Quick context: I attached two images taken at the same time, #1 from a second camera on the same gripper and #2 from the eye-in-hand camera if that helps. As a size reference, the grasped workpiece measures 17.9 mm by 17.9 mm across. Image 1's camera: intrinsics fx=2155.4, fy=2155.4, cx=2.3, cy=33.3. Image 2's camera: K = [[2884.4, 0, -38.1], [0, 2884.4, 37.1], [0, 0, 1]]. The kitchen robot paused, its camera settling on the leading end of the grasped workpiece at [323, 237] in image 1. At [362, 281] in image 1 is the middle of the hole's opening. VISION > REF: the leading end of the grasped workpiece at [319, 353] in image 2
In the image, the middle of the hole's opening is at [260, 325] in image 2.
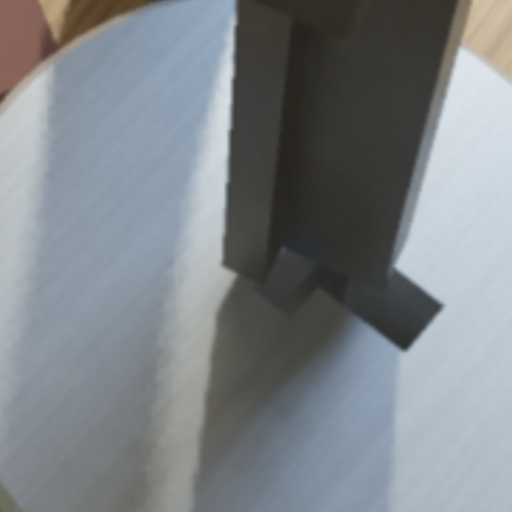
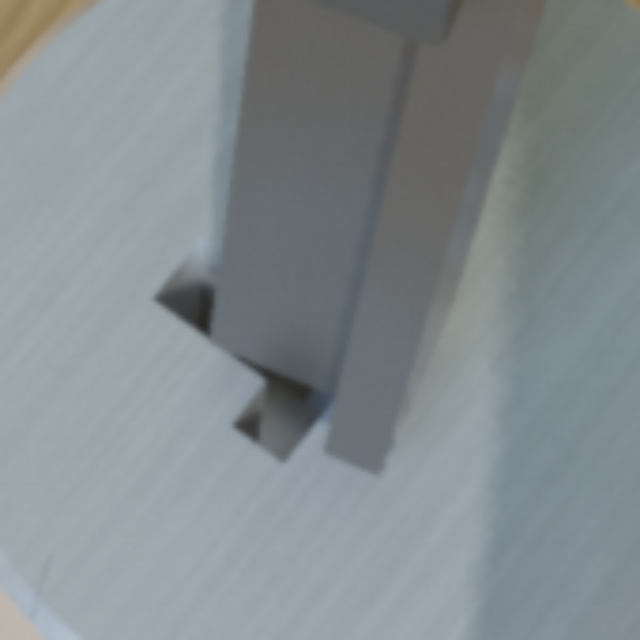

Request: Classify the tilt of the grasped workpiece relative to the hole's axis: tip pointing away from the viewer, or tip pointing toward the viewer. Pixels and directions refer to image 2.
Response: toward
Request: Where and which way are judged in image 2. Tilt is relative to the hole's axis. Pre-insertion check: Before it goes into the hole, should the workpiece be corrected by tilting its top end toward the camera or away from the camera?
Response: Its top end should be tilted 1.8° toward the camera.
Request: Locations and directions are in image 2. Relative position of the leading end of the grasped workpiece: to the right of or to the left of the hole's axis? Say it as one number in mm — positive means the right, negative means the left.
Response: 5.4
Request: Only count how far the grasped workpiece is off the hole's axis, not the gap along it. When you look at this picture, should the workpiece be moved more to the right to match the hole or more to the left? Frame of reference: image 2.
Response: left
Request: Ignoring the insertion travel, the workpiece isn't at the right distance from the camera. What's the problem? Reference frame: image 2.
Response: It's too close to the camera.
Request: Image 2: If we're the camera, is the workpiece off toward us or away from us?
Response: toward us
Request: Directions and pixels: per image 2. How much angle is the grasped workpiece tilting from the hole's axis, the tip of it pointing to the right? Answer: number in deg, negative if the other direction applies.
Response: -1.0
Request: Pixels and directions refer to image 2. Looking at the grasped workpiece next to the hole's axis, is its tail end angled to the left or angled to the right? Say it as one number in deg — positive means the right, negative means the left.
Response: 1.0
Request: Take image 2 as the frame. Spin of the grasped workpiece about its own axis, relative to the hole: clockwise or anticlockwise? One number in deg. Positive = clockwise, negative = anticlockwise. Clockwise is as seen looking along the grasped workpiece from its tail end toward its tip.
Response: -14.0
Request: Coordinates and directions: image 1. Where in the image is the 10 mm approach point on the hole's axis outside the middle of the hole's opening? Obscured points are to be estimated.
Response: [371, 249]
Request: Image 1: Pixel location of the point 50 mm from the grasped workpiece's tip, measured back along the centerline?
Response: [355, 53]
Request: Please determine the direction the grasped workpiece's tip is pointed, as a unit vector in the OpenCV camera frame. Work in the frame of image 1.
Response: [0.07, 0.44, 0.90]
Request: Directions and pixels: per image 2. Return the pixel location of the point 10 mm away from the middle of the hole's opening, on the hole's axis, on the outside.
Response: [266, 281]
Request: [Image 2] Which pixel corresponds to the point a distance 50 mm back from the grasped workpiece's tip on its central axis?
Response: [378, 79]
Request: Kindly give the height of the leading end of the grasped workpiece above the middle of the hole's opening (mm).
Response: 3.4 mm
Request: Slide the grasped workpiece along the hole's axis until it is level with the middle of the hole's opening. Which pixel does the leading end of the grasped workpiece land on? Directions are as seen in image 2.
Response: [317, 367]
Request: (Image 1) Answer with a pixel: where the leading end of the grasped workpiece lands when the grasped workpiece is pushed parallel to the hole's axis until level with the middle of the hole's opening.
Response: [320, 248]
